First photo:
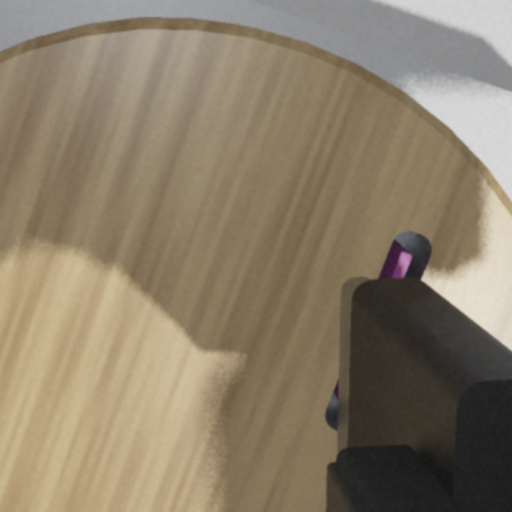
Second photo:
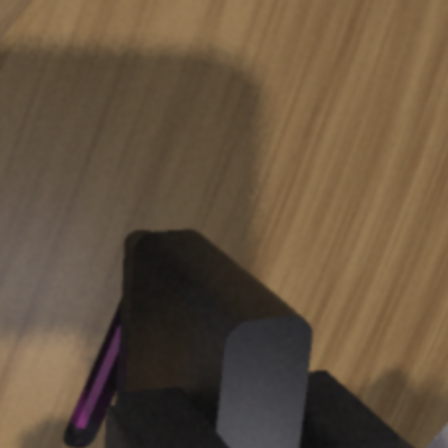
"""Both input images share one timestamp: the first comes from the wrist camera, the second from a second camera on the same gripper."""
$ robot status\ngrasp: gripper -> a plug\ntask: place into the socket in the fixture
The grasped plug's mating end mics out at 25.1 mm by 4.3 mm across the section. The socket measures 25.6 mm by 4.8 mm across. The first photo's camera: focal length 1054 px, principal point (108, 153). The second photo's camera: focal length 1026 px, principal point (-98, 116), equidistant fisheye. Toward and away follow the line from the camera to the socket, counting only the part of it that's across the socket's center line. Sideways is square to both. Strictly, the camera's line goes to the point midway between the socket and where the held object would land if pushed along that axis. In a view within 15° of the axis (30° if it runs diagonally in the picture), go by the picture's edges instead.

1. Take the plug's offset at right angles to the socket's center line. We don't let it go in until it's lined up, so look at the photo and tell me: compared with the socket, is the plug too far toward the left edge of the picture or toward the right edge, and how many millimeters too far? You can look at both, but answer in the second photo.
Toward the right edge, 5.4 mm
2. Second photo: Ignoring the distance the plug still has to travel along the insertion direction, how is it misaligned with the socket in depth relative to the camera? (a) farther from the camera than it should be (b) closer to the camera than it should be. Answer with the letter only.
b
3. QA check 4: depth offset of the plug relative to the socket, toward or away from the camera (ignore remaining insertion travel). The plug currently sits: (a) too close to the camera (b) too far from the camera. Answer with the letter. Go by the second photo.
a
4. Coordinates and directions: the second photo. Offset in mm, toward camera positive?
2.1 mm
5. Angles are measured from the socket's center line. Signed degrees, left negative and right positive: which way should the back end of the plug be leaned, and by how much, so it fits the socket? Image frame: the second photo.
+3°
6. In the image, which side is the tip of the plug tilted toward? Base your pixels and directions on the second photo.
Right
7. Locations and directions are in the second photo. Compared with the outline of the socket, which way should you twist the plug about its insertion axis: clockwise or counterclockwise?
Twist it clockwise.
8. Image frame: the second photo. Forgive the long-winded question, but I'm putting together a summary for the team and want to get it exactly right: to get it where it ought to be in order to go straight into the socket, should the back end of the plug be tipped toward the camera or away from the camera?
Away
